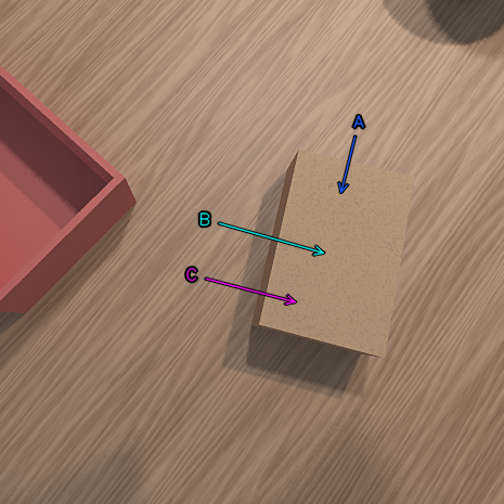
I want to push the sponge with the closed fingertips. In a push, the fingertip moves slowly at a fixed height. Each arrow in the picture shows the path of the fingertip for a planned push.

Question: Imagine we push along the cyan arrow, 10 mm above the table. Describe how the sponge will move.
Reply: It slides along with almost no turn.
